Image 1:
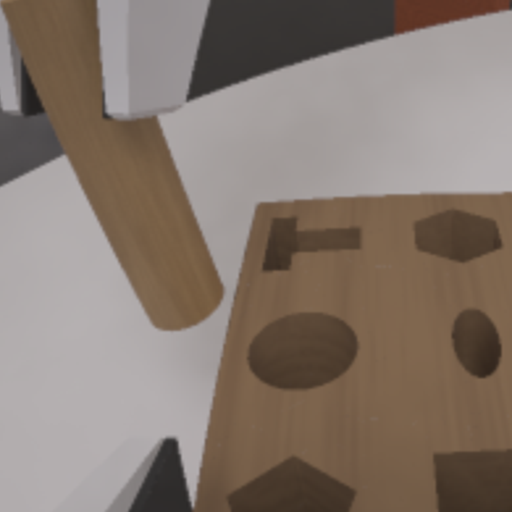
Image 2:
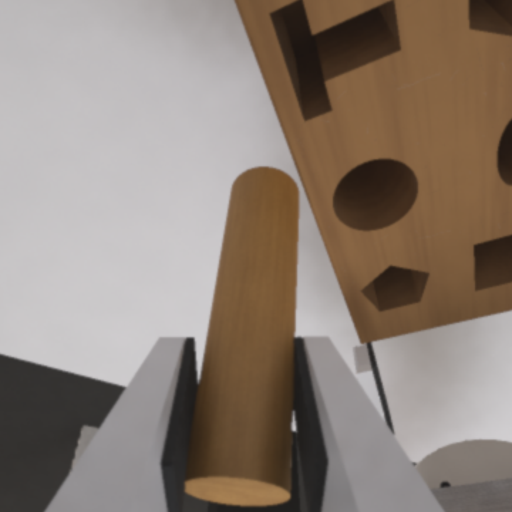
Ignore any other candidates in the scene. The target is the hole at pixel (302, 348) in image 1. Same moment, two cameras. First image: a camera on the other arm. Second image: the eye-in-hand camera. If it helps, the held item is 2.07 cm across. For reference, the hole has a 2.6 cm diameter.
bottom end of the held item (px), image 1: [185, 301]
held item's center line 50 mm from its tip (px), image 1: [110, 131]
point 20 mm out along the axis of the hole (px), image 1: [290, 281]
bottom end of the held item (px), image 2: [265, 196]
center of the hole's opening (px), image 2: [374, 197]
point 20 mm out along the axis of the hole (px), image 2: [386, 239]
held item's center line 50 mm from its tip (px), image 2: [251, 335]
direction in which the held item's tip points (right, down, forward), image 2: [0.08, -0.83, 0.56]
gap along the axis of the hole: 4.0 mm
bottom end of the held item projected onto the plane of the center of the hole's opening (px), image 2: [264, 188]
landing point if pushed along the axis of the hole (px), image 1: [189, 313]

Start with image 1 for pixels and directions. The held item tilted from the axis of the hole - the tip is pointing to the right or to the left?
right

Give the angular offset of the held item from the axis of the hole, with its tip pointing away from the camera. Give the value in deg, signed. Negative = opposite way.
1

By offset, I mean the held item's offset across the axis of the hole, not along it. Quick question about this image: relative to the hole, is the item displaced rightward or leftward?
It's displaced leftward.

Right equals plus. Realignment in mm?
24.6 mm

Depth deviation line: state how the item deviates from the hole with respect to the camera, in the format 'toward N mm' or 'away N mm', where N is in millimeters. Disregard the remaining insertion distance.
away 23.9 mm

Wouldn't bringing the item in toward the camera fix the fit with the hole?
Yes

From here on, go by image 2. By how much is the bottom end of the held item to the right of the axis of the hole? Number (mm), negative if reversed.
-32.4

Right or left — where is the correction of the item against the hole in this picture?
Right
